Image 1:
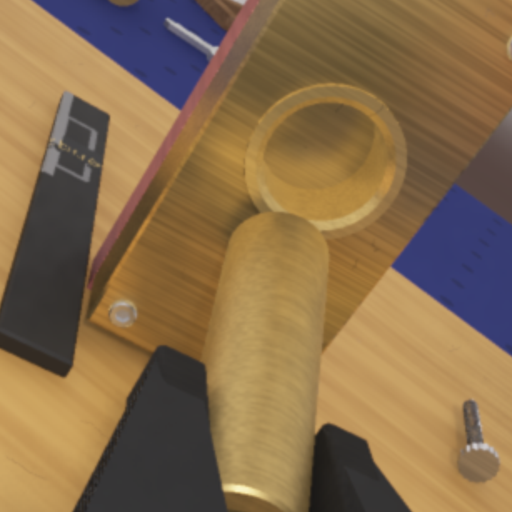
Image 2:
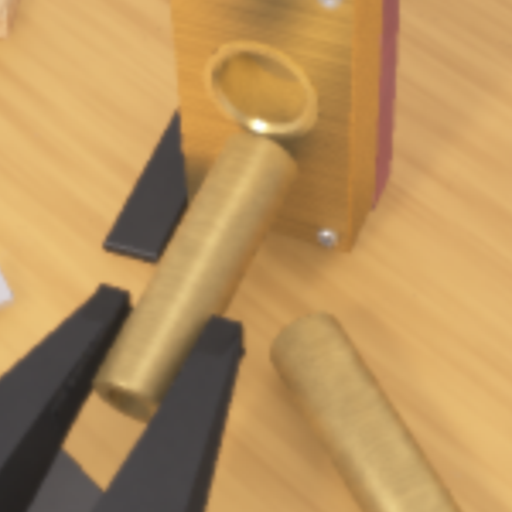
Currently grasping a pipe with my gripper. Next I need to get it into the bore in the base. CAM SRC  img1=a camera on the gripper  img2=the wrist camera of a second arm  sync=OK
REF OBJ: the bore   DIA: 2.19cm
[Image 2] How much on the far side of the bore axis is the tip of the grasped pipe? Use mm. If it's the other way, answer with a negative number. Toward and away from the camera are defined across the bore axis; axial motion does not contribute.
16

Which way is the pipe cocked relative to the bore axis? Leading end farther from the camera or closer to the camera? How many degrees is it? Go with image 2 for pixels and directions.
10 deg closer

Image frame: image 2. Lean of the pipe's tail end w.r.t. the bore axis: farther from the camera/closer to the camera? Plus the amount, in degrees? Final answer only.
10 deg farther
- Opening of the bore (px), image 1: (325, 166)
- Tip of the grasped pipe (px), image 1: (277, 256)
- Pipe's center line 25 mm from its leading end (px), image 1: (264, 337)
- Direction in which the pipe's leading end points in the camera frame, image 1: [0.17, -0.61, 0.77]
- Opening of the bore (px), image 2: (260, 93)
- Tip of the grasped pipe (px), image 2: (262, 158)
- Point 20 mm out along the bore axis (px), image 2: (227, 152)
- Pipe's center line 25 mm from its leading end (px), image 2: (216, 242)
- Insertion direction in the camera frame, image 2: [0.40, -0.72, 0.57]
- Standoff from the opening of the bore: 3 mm
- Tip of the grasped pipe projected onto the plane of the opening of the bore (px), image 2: (267, 148)
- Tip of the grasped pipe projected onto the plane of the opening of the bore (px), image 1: (276, 248)

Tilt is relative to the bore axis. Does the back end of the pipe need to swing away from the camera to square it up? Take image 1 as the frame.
No

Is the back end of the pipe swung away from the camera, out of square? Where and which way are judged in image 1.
Yes
